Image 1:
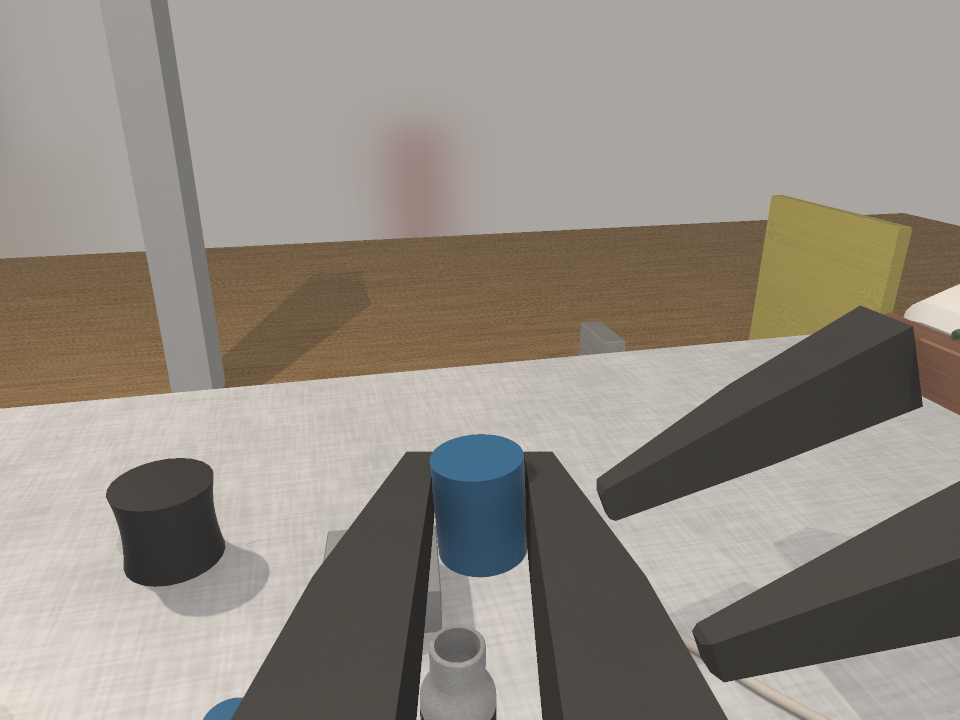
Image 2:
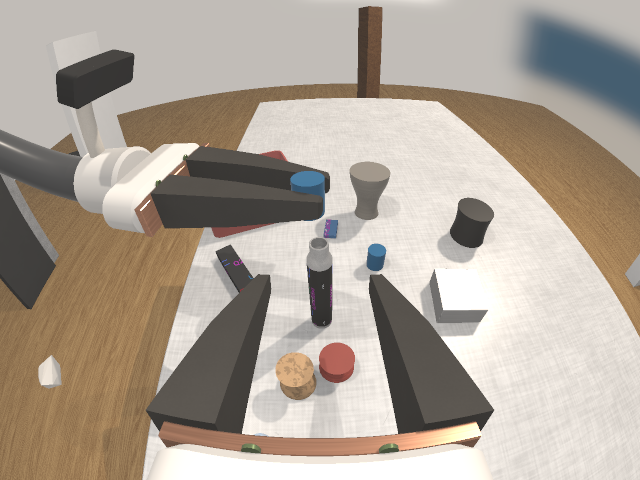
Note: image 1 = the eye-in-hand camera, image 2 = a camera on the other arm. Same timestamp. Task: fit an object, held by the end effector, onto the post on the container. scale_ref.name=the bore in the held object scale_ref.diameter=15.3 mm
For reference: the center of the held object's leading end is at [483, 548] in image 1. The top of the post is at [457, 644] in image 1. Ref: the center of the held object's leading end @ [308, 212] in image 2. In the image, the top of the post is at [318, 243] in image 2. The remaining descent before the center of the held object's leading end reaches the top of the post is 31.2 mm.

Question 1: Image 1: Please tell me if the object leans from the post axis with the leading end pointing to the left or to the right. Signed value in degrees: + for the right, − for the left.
3

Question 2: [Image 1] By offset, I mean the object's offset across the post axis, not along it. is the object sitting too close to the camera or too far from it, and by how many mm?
too close to the camera, 4.2 mm

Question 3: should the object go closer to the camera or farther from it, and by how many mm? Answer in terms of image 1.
farther from the camera, 4.2 mm

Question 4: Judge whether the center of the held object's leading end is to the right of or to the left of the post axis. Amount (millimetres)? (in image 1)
6.1 mm right

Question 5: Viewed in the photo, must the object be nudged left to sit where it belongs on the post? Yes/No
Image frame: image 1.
Yes
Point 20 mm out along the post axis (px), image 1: [456, 578]
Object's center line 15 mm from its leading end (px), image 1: [479, 490]
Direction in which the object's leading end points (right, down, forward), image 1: [0.06, 0.92, 0.38]
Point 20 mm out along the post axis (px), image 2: [317, 220]
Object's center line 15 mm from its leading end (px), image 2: [308, 190]
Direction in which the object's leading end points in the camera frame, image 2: [0.01, 0.77, 0.63]
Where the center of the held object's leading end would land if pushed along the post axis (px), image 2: [311, 248]
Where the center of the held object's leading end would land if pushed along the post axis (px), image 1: [482, 657]

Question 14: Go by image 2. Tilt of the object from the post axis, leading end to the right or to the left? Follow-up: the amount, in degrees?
1° left

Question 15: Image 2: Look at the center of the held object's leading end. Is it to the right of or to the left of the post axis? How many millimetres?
5.4 mm left

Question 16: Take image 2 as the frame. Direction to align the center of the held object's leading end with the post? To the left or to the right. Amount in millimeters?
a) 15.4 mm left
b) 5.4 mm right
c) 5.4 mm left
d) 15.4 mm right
b
